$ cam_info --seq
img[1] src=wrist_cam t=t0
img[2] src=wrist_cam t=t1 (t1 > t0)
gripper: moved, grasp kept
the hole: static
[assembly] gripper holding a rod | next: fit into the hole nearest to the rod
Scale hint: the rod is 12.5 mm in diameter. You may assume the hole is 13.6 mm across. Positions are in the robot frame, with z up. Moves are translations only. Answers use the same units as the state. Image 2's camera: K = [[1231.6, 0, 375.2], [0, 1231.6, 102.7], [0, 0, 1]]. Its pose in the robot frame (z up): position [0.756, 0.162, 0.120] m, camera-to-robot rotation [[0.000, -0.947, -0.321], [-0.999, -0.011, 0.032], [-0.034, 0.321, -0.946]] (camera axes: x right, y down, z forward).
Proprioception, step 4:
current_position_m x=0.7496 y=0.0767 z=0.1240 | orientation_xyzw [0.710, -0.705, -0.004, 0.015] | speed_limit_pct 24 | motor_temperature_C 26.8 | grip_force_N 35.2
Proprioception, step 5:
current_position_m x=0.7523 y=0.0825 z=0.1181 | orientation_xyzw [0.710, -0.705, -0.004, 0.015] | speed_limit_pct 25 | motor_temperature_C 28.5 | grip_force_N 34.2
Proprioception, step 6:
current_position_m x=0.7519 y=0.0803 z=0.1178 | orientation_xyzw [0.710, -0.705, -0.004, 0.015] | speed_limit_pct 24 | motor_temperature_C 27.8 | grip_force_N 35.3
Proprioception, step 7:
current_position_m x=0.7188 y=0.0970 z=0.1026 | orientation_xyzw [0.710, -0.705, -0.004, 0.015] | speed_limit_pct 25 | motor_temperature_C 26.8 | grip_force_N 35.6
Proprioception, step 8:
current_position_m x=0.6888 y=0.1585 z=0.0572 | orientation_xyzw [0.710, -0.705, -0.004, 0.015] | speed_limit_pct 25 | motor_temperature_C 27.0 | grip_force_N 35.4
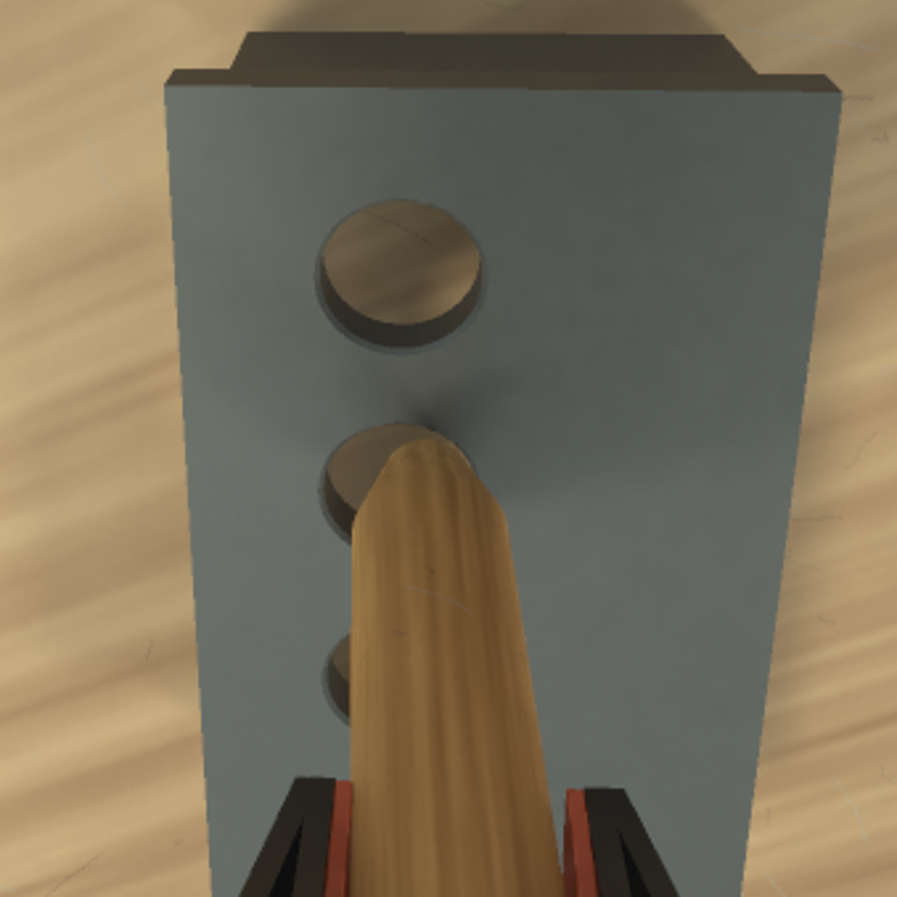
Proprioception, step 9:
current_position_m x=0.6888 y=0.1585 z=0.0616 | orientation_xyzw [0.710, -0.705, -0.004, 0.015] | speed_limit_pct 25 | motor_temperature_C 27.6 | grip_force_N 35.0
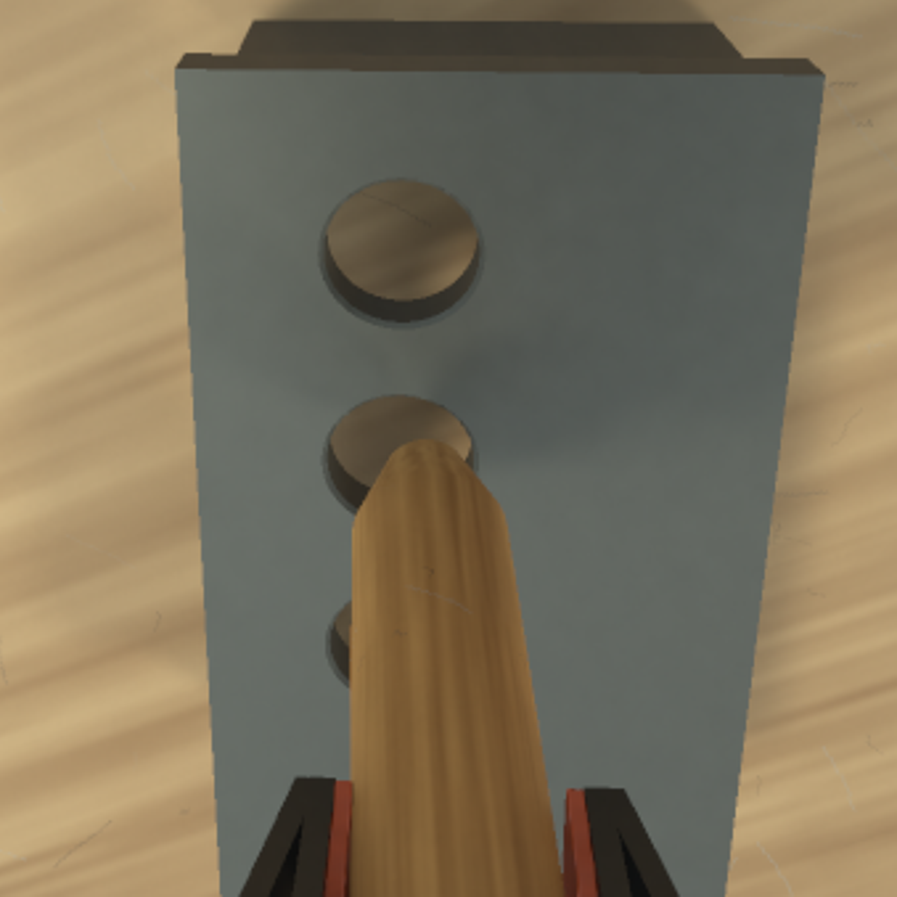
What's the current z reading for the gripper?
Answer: 0.0616

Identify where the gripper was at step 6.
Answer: x=0.7519 y=0.0803 z=0.1178

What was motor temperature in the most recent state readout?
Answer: 27.6 C
